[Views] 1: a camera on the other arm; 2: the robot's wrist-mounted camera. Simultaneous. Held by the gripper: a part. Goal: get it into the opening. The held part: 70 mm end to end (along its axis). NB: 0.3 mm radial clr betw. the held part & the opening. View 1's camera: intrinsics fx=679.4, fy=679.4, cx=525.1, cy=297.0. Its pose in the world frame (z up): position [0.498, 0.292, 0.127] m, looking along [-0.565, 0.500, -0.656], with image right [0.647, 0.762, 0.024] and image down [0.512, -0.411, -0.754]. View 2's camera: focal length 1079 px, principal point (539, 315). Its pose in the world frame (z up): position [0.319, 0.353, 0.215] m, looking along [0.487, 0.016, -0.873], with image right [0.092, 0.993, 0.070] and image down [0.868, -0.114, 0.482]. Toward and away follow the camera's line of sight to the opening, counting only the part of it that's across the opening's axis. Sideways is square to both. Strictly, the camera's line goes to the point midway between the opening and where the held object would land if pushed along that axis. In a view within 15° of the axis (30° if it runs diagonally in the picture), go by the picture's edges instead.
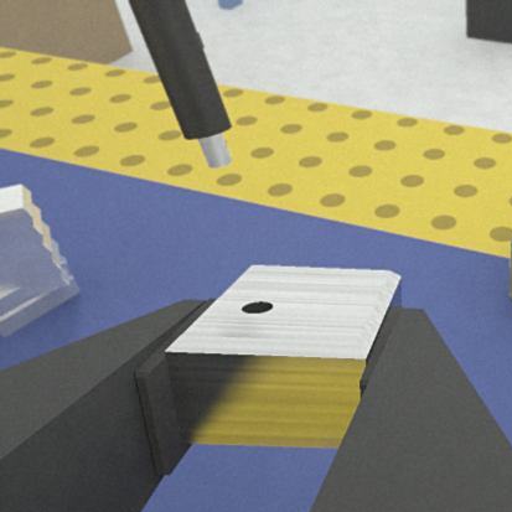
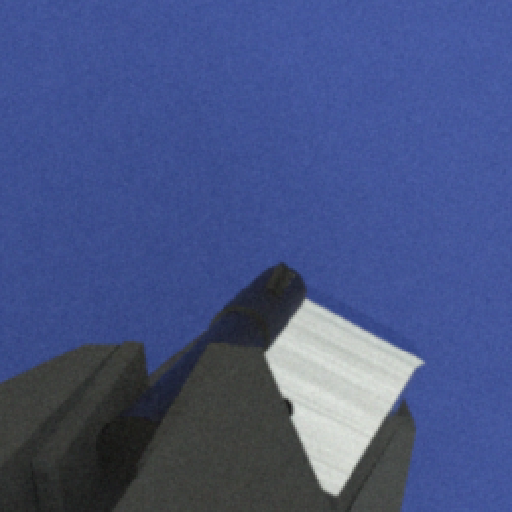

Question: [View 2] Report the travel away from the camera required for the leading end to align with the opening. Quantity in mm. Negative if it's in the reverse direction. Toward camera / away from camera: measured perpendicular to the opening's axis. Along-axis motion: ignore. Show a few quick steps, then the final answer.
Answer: View 2: leading end at (287, 282), opening at (281, 409)
View 1: leading end at (220, 164), opening at (257, 307)
Let g be the gap along the axis, d the offset away from view 2's camera, and s the offset to the right in view 2
s ≈ 3.8 mm
In view 2 it looks -18.7 mm out along the axis: 0.33 g + 0.94 d - 0.03 s = -18.7
In view 1 it looks 24.3 mm out along the axis: 0.92 g - 0.38 d + 0.11 s = 24.3
Solving: g = 15.5 mm, d = -25.2 mm
=> 25.2

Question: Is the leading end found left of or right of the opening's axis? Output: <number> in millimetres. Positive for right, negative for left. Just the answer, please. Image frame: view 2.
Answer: 3.8

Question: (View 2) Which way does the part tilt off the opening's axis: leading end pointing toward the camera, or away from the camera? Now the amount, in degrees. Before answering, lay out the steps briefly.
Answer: Leading end at (287, 282)
50 mm back along its center line: (196, 382)
If it were straight, that would be at (308, 386)
The difference has a component of 16.4 px toward the camera
At about 9.01 px/mm, that's 16.4 / 9.01 = 1.8 mm
Its rear end leans asin(1.8 / 50) = 2° that way, so its leading end points away from the camera
=> 2° away

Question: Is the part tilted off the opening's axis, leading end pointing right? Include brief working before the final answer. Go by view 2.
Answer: Leading end at (287, 282)
50 mm back along its center line: (196, 382)
If it were straight, that would be at (308, 386)
The difference has a component of 110.2 px left
At about 9.8 px/mm, that's 110.2 / 9.8 = 11.2 mm
Its rear end leans asin(11.2 / 50) = 13° that way, so its leading end points right
=> Yes
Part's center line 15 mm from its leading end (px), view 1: (184, 71)
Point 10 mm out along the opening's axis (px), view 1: (249, 242)
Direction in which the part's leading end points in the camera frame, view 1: [0.15, 0.86, 0.49]
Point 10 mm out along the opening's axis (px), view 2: (283, 429)
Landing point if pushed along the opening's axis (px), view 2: (283, 261)
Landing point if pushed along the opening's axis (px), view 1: (232, 252)
